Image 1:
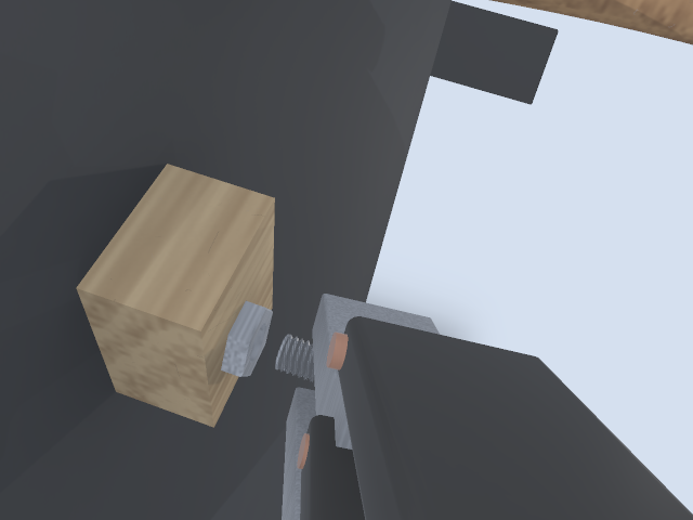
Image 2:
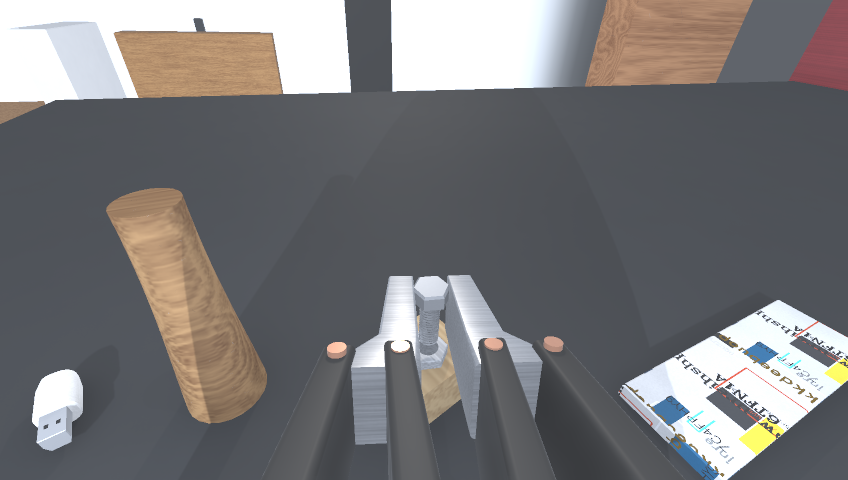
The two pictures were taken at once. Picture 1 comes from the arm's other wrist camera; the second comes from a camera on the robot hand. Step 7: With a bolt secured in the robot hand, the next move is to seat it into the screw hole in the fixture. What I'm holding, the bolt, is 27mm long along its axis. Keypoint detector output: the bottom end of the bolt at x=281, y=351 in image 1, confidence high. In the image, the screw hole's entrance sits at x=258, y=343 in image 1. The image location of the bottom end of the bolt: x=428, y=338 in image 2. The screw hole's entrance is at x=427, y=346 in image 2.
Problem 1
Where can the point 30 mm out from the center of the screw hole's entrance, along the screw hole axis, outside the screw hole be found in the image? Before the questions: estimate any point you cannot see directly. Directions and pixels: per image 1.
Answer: x=395, y=390
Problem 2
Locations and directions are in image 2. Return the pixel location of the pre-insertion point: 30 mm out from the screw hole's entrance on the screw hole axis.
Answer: x=430, y=291
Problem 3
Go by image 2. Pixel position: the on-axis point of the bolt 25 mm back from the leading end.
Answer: x=431, y=291
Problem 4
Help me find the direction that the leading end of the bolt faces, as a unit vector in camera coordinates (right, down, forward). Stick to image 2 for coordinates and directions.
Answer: [-0.03, 0.83, 0.56]
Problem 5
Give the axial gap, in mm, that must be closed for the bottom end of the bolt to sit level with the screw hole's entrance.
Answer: 5.3 mm
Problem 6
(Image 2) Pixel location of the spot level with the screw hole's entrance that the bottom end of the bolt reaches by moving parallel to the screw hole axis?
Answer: x=427, y=346
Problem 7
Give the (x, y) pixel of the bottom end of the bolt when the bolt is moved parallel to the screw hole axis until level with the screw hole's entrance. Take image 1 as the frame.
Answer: x=257, y=343
